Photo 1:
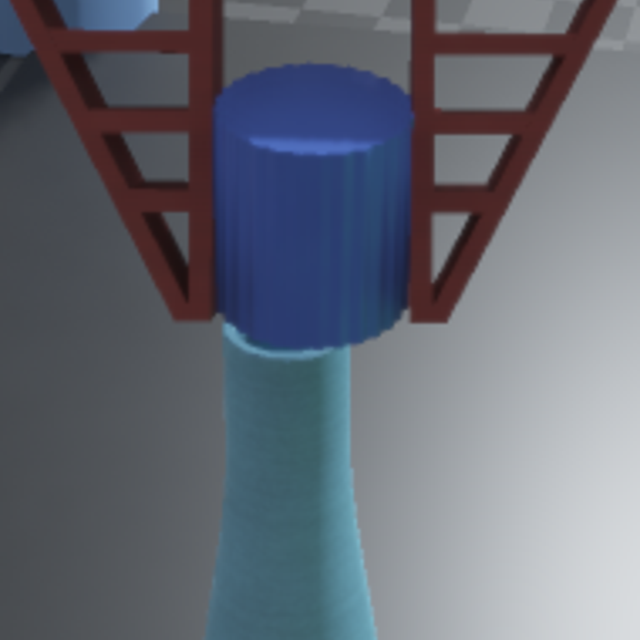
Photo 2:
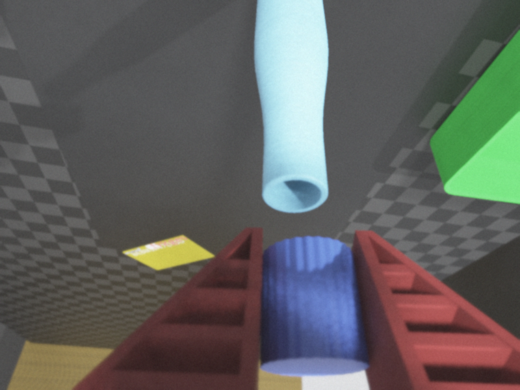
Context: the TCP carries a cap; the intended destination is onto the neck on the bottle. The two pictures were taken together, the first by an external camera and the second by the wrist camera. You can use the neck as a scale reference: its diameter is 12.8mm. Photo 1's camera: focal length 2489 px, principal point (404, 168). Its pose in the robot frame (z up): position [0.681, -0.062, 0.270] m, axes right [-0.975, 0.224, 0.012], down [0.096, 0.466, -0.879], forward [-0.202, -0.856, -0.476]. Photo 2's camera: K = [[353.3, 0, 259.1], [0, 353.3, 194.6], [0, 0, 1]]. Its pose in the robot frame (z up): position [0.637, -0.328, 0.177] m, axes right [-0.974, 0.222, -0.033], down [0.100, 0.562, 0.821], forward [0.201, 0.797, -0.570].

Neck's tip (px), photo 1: (286, 324)
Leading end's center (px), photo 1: (311, 298)
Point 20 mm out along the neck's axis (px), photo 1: (284, 147)
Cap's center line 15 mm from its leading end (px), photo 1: (313, 159)
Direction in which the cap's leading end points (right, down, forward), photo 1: [-0.03, 0.88, 0.47]
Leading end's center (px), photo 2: (306, 257)
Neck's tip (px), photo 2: (294, 195)
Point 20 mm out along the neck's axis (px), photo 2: (297, 296)
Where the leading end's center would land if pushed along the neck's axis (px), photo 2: (304, 220)
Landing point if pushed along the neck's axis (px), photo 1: (311, 375)
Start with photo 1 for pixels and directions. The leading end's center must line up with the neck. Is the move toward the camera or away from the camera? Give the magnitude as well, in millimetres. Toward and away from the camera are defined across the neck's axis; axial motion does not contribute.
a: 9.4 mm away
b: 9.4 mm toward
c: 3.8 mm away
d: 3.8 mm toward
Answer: a
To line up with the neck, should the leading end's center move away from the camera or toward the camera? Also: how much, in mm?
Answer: 9.4 mm away
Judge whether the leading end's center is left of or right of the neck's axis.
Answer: Right
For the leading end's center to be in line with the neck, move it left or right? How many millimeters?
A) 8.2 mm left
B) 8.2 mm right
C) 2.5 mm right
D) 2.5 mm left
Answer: D
